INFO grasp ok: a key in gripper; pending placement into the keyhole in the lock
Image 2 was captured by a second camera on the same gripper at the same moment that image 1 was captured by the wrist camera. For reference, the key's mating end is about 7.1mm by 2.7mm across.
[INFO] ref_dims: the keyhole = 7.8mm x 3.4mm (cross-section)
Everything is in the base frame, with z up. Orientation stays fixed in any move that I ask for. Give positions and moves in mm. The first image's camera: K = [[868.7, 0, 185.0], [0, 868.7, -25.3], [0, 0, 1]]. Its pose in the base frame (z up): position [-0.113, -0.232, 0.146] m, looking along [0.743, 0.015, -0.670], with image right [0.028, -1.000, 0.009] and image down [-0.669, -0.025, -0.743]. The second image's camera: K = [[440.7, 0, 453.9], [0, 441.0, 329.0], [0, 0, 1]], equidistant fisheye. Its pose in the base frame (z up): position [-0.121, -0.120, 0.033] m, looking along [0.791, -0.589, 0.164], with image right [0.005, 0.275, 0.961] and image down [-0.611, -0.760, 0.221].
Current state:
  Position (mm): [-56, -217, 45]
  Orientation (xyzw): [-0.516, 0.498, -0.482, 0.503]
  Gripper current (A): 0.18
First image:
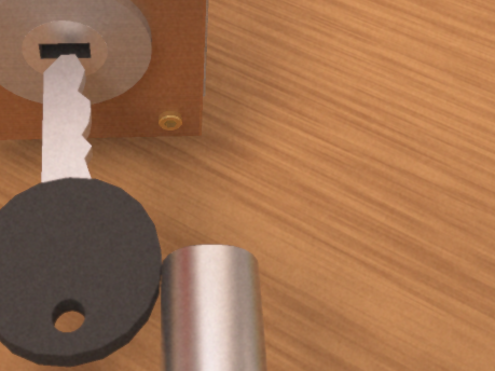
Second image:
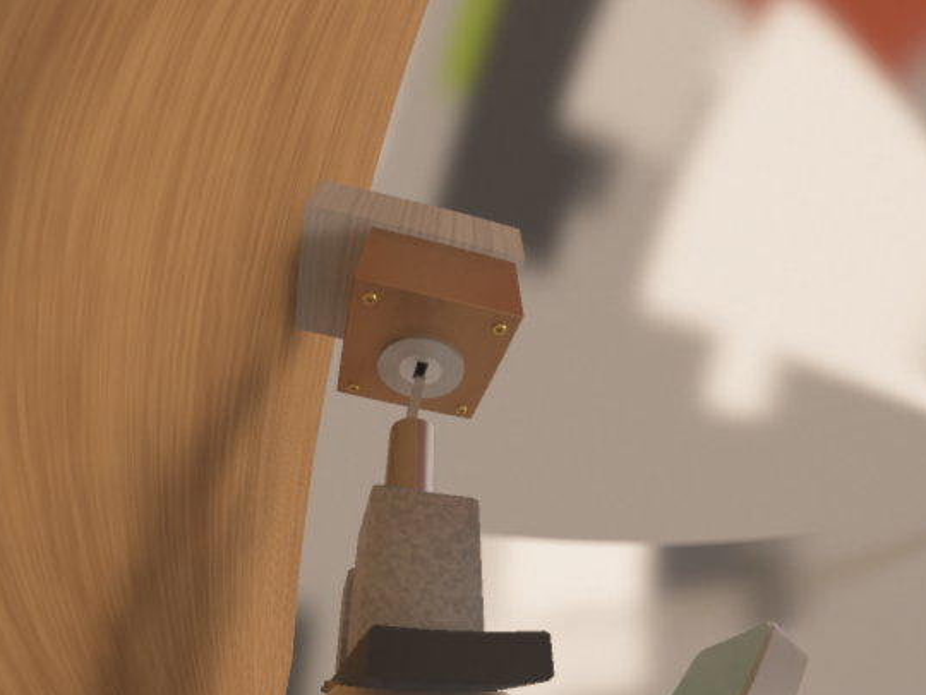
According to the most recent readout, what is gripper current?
0.18 A
